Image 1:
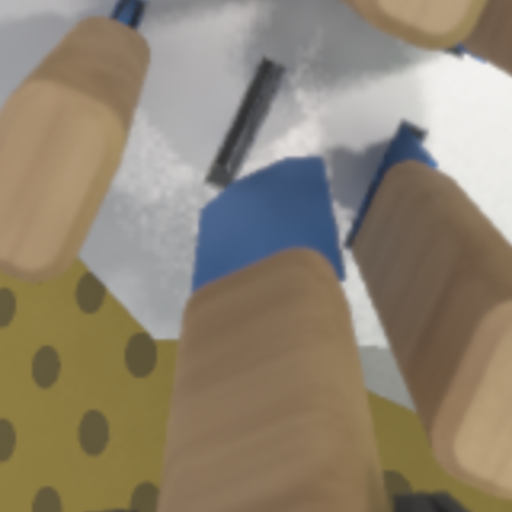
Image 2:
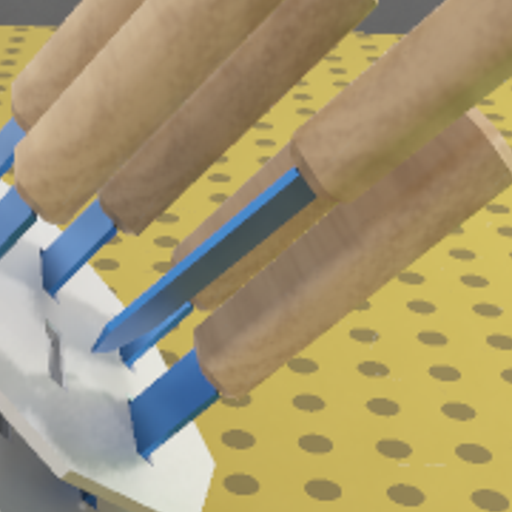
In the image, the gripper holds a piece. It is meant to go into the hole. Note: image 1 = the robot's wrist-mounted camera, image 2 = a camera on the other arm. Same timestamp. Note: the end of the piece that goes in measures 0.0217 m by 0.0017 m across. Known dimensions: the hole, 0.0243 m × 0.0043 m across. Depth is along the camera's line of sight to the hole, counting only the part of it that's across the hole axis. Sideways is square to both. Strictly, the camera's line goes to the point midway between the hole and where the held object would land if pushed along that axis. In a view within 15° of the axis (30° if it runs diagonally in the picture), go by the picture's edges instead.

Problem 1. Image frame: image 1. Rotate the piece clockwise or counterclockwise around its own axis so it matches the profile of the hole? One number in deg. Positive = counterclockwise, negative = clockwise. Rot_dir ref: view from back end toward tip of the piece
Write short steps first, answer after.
Across its tip, its midline runs from (236, 181) to (287, 159)
Matched to the hole, that would run from (250, 194) to (274, 145)
So it's rolled about 40° clockwise
Final answer: 40

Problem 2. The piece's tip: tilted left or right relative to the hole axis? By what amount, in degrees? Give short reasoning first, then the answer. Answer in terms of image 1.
Tip at (262, 170)
50 mm back along its center line: (266, 303)
If it were straight, that would be at (283, 266)
The difference has a component of 17.3 px left
At about 7.84 px/mm, that's 17.3 / 7.84 = 2.2 mm
Its back end leans asin(2.2 / 50) = 3° that way, so its tip points right
Final answer: 3 deg right

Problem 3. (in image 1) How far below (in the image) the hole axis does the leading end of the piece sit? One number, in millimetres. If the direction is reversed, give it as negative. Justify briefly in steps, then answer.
Tip at (262, 170), hole at (246, 125)
Gap along the axis ≈ 8.7 mm
Pushed straight in, it lands at (259, 158)
Its miss has a component of 33.5 px down in the image
Scale that way ≈ 5.6 px/mm
Offset = 33.5 / 5.6 = 6.0 mm
Final answer: 6.0

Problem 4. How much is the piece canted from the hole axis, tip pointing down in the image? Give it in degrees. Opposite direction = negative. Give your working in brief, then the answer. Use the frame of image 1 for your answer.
Tip at (262, 170)
50 mm back along its center line: (266, 303)
If it were straight, that would be at (283, 266)
The difference has a component of 37.6 px down in the image
At about 7.83 px/mm, that's 37.6 / 7.83 = 4.8 mm
Its back end leans asin(4.8 / 50) = 6° that way, so its tip points up in the image
Final answer: -6
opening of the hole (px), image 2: (56, 353)
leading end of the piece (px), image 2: (101, 350)
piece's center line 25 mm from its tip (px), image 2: (196, 273)
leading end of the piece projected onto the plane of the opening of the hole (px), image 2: (72, 377)
